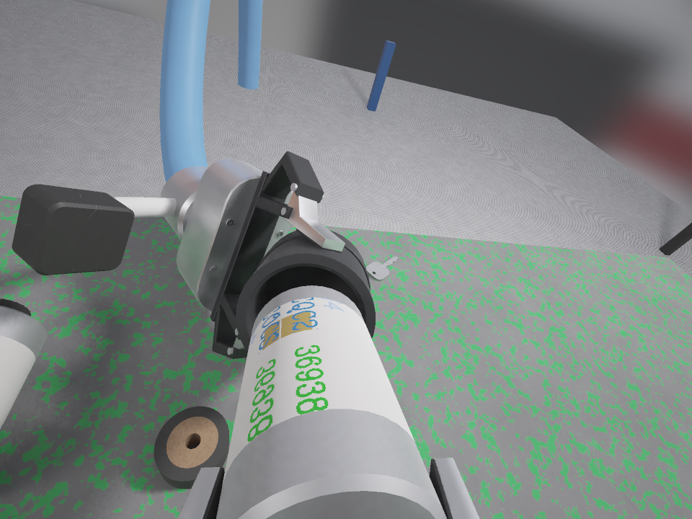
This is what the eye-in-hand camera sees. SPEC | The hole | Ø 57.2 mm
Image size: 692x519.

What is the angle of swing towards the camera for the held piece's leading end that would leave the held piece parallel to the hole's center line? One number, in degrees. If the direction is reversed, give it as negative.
-3
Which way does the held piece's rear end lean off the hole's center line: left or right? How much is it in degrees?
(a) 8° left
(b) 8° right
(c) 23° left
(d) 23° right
b
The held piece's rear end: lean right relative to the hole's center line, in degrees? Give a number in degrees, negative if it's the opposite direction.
8
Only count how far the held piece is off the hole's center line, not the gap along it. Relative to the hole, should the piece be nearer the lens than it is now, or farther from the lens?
Nearer
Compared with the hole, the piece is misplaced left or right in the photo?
Right
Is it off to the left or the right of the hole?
right
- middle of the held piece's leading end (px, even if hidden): (309, 334)
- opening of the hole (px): (306, 321)
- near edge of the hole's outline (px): (315, 268)
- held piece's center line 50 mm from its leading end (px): (318, 415)
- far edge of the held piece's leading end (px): (301, 377)
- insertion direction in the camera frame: [-0.03, -0.26, 0.97]
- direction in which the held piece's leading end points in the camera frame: [-0.16, -0.34, 0.93]
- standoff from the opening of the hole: 11 mm
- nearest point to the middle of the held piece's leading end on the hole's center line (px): (304, 331)
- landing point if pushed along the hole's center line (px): (311, 324)
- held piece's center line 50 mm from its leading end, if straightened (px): (297, 406)
